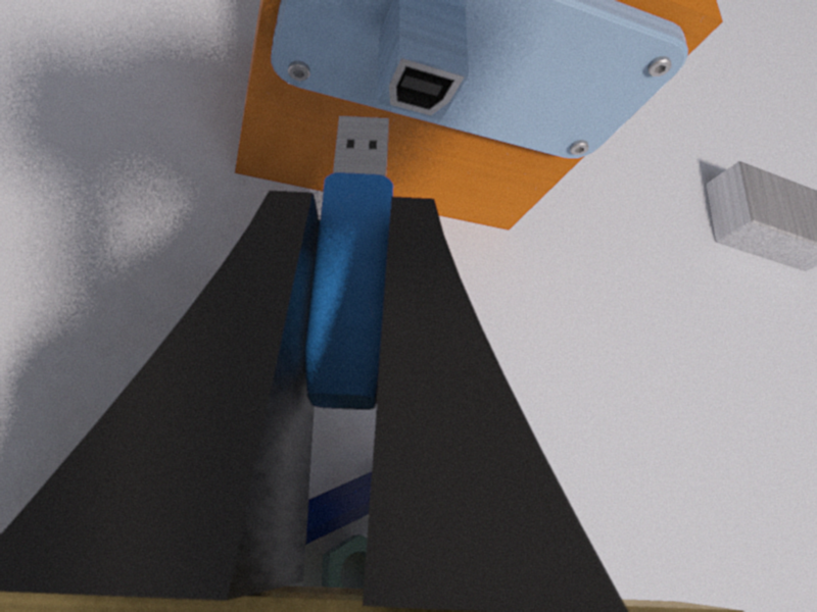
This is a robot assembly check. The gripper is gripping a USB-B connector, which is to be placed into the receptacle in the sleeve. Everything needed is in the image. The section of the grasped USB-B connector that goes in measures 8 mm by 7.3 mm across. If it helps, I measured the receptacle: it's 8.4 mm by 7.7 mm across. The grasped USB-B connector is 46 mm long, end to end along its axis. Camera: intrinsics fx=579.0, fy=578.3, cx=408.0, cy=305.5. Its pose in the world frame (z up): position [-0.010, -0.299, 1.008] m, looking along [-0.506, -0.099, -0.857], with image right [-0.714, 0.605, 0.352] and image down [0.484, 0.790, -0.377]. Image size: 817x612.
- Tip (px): (364, 131)
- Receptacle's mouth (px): (421, 89)
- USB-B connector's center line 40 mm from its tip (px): (345, 357)
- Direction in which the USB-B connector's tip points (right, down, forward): [0.04, -0.91, 0.40]
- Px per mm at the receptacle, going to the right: 6.1
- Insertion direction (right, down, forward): [0.00, -0.92, 0.40]
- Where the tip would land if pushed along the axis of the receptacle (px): (365, 110)

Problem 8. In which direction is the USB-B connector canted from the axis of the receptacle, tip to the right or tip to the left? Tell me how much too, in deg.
Right, 2°

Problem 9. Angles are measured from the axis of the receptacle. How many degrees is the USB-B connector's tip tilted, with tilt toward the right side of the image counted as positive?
2°

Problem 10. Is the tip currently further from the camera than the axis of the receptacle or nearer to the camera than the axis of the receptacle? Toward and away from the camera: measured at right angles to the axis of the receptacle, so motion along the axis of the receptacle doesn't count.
Further

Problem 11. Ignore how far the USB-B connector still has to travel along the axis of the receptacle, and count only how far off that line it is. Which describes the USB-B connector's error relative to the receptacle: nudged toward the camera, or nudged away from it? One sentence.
It's nudged away from the camera.

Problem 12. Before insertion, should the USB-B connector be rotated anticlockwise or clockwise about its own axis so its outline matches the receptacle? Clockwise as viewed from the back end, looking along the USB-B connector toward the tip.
Clockwise

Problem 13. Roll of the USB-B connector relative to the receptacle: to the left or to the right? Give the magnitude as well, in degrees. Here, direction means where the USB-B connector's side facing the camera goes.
Left, 19°

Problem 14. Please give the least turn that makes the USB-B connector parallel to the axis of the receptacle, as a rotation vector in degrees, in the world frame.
[1, 0, 2]

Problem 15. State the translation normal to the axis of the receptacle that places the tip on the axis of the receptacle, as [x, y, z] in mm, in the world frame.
[-5.5, 4.6, 7.8]
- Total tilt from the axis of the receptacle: 2°
